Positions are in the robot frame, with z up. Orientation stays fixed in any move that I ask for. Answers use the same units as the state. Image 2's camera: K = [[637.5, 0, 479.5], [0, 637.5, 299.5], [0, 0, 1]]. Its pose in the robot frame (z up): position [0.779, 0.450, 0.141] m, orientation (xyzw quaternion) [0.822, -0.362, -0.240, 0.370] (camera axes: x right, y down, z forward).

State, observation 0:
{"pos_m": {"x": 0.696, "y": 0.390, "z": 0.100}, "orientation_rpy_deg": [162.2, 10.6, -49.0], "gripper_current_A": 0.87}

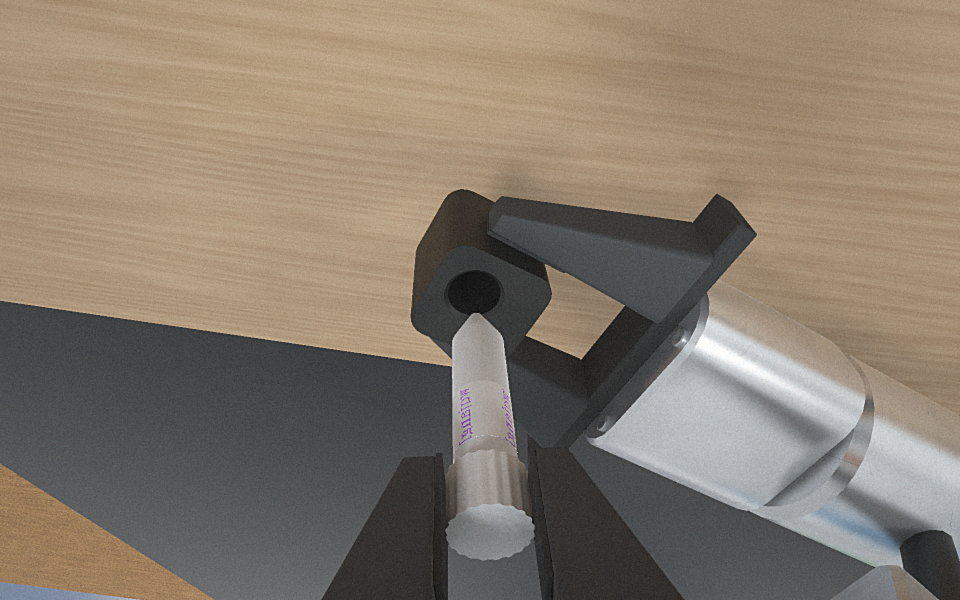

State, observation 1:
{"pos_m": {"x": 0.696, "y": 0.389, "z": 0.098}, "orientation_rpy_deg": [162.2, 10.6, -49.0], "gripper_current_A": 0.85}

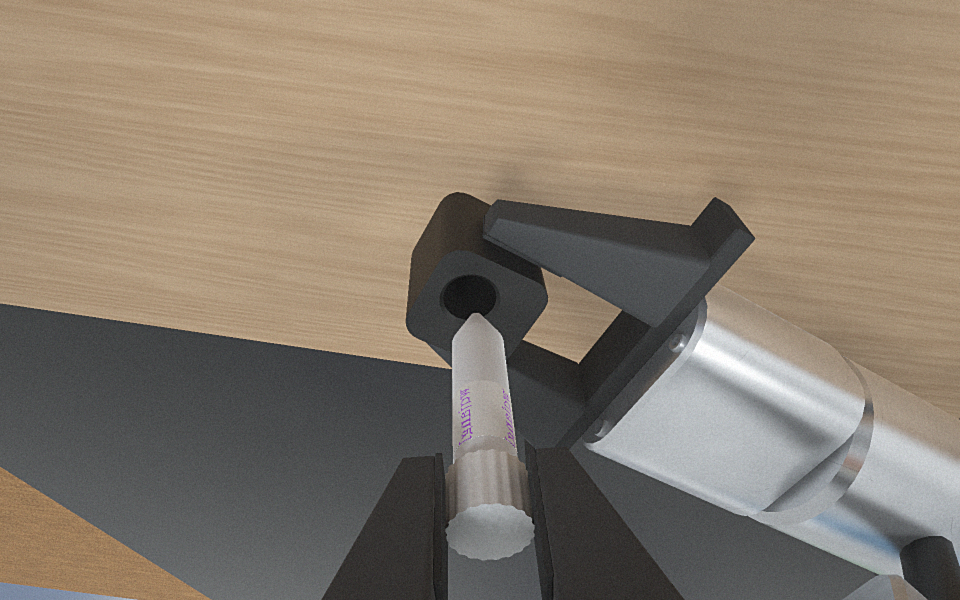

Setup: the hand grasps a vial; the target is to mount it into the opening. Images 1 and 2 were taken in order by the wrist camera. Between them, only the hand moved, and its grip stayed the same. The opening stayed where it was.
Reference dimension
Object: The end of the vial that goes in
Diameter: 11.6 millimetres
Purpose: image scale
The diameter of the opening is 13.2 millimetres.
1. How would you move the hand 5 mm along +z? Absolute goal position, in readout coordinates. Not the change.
{"x": 0.696, "y": 0.389, "z": 0.103}
